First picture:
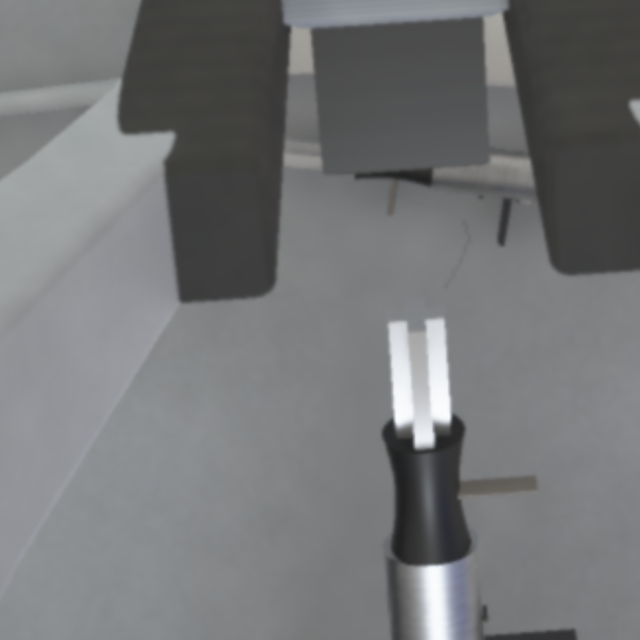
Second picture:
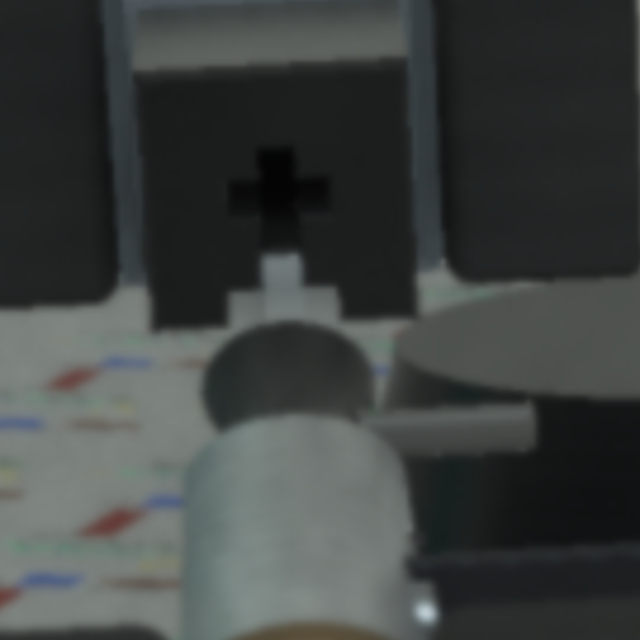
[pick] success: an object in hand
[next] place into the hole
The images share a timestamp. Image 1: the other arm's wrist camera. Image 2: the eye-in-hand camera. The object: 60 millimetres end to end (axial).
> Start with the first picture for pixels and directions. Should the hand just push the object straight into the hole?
Yes. It's lined up and straight, so push it straight in.
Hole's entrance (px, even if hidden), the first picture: (404,130)
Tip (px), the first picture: (416,314)
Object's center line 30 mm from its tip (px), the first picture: (436,625)
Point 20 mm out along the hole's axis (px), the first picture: (419,364)
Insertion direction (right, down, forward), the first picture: [-0.04, -0.90, -0.43]
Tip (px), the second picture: (284,305)
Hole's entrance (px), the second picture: (278,198)
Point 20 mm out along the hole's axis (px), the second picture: (285,339)
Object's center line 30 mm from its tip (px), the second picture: (298,570)
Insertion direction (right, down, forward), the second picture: [-0.03, -0.37, 0.93]
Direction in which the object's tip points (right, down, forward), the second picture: [-0.03, -0.37, 0.93]
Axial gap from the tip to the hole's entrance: 16 mm
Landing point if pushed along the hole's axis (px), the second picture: (278,198)
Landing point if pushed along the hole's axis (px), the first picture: (404,130)

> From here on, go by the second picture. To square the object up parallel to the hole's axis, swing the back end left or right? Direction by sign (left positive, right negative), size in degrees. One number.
0
